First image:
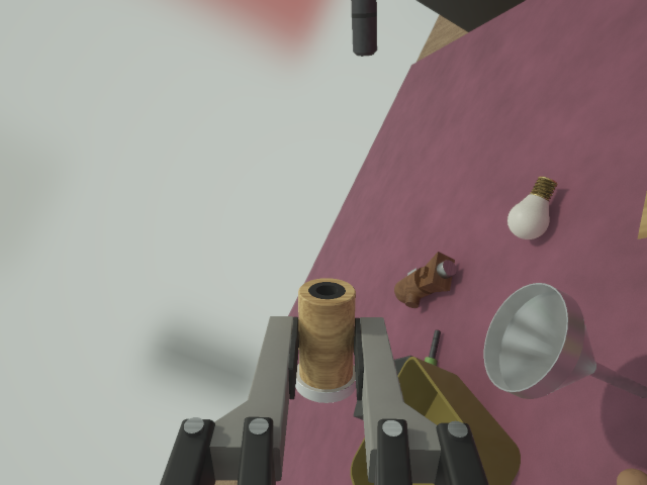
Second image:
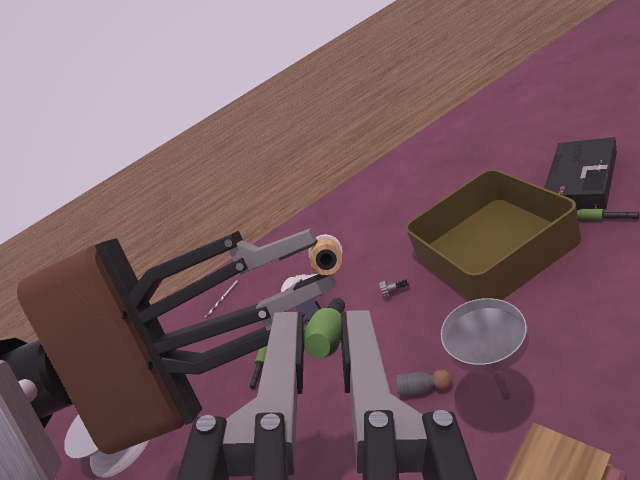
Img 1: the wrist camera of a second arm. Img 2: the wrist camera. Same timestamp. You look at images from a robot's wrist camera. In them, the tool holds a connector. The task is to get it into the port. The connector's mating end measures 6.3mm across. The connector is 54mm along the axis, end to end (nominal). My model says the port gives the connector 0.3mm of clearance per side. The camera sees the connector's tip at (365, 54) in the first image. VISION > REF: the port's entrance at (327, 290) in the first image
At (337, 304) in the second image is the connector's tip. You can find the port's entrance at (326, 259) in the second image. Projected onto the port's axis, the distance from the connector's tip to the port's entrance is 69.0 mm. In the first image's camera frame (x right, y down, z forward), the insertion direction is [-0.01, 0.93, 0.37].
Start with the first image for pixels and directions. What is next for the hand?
Swing the connector's rear end 4 degrees to the right and 8 degrees away from the viewer, pivoting on its leading end. Move the connector 9.2 mm to the left. Then slide it straight in.
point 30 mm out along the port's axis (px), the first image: (328, 198)
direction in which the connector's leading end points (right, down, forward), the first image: [0.07, 0.87, 0.49]
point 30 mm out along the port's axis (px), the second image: (327, 268)
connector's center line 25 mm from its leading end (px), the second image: (329, 320)
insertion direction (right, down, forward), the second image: [0.00, -0.11, 0.99]
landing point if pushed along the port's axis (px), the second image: (332, 274)
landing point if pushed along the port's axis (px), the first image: (356, 290)

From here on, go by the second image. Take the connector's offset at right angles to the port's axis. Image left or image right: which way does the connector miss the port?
Image right

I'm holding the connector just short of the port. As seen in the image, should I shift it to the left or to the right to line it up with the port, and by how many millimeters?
To the left, 3.7 mm
